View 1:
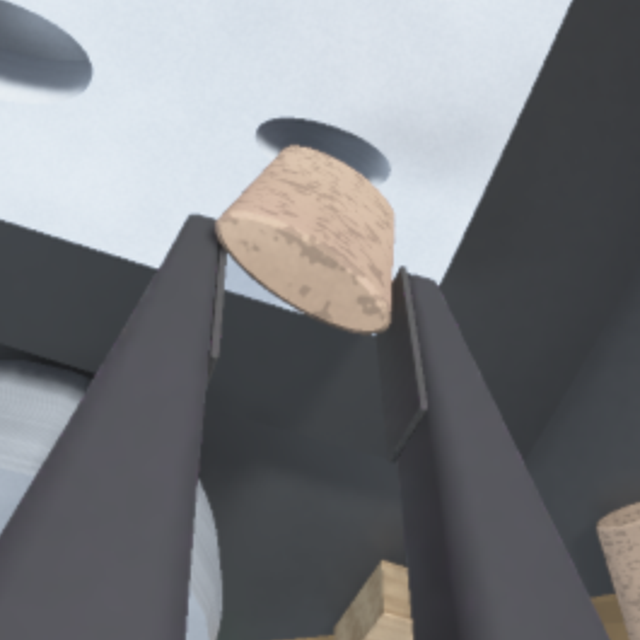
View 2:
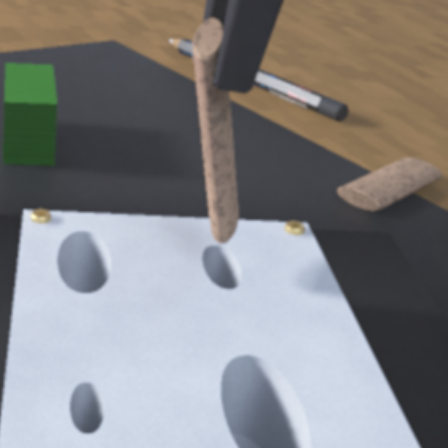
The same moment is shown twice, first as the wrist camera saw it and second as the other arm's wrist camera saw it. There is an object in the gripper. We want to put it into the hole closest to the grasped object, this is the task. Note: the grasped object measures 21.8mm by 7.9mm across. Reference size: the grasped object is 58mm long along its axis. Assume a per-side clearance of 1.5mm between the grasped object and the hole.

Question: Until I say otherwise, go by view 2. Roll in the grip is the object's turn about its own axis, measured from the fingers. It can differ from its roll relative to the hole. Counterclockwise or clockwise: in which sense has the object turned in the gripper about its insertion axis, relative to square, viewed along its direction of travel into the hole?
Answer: Clockwise

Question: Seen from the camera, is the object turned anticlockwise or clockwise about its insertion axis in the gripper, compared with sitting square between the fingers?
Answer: Clockwise

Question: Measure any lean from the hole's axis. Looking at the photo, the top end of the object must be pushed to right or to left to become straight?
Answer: right

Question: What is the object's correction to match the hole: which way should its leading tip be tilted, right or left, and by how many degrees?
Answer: Left, 10 degrees

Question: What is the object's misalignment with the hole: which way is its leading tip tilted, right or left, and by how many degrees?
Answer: Right, 10 degrees

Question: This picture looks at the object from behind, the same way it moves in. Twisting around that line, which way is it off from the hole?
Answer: Clockwise.

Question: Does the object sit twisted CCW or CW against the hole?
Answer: It sits twisted 12° CW.

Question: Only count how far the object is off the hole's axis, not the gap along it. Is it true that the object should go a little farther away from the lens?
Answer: No

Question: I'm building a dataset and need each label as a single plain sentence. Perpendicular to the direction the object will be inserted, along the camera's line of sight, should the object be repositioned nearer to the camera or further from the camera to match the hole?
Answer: It should be repositioned nearer to the camera.

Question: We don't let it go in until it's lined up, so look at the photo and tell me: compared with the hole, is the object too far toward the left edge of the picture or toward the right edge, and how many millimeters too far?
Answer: Toward the left edge, 1 mm

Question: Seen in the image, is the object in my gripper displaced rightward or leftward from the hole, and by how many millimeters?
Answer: Leftward, 1 mm

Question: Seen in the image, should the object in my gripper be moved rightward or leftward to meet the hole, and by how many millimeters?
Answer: Rightward, 1 mm

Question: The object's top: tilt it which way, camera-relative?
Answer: Away from the camera.
